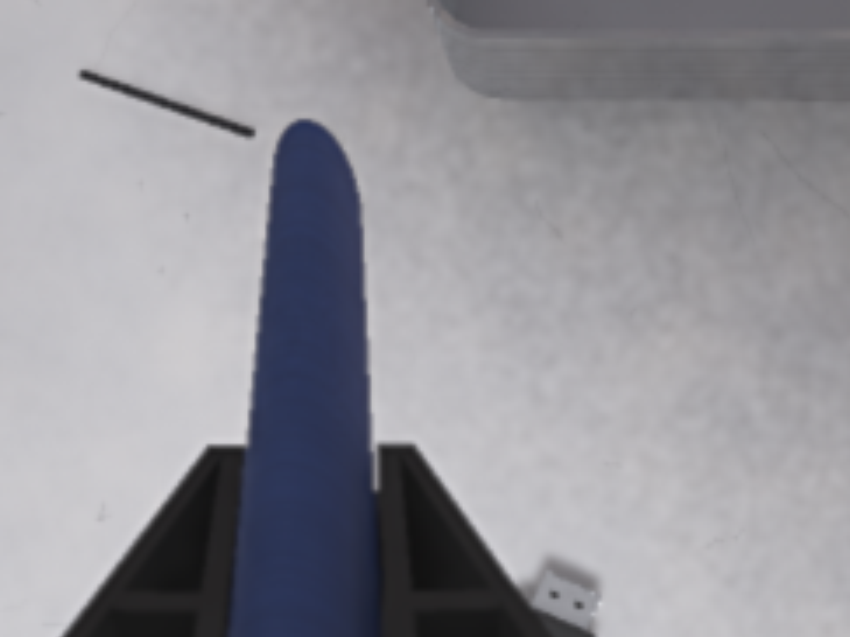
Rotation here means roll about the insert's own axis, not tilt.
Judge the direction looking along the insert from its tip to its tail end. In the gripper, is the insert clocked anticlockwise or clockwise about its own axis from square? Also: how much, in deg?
Clockwise, 9.3°

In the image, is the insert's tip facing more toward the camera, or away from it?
Away
